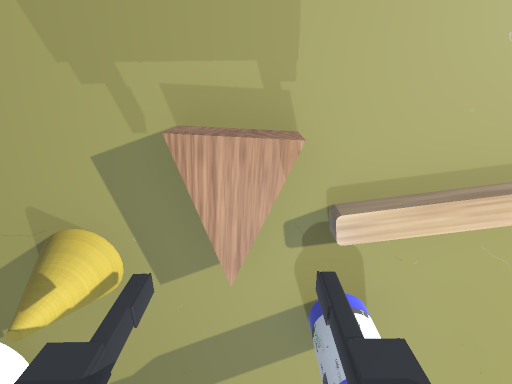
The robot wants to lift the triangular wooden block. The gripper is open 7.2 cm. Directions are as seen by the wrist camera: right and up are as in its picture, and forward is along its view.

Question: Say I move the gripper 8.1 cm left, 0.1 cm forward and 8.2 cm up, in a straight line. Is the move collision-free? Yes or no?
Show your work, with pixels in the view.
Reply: Path of the gripper's tip: (234, 281) to (50, 95)
Height above the table: 7.9 cm to 4.9 cm
Nothing is in the way.
Answer: Yes
